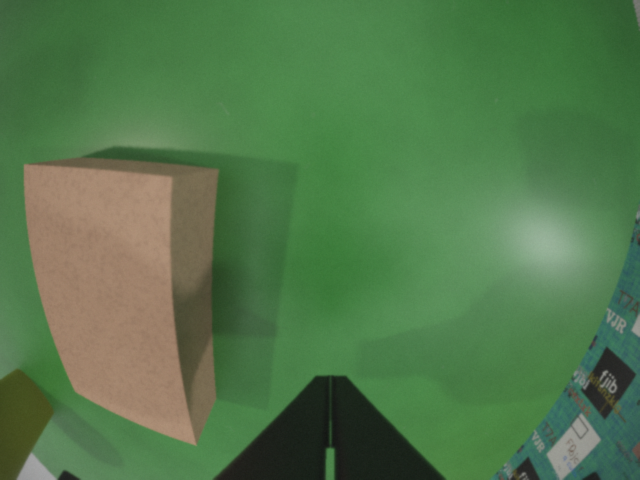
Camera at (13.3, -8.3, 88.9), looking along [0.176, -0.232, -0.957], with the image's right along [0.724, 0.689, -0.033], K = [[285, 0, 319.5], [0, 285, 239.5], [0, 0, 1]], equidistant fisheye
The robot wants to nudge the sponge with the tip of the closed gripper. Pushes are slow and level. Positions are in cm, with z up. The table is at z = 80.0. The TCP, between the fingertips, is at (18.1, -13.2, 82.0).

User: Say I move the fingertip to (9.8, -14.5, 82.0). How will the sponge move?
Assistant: It slides, and turns counterclockwise by about 30° (seen from above).

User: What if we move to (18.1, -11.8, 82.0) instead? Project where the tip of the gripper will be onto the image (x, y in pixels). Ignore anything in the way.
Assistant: (363, 355)
